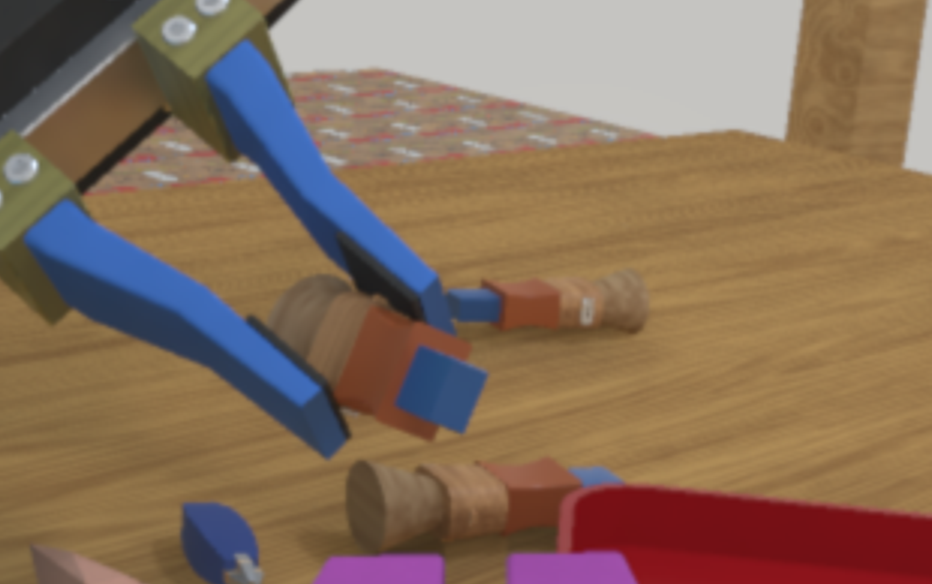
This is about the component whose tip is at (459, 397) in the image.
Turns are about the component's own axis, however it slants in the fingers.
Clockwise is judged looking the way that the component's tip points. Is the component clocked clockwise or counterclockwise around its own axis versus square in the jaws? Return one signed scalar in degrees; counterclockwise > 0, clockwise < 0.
-26

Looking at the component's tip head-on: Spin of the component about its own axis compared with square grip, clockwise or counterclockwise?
counterclockwise

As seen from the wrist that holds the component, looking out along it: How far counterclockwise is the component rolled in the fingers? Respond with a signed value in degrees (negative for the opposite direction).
-26

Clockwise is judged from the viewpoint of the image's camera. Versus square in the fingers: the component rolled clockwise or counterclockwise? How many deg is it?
counterclockwise, 26°
